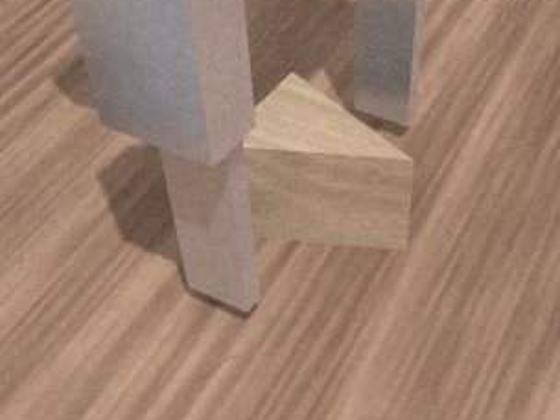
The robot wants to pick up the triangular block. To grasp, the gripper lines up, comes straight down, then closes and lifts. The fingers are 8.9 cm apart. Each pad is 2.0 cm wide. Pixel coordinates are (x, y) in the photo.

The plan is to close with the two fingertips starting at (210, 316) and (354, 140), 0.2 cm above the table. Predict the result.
It's held firmly, and lifts cleanly.
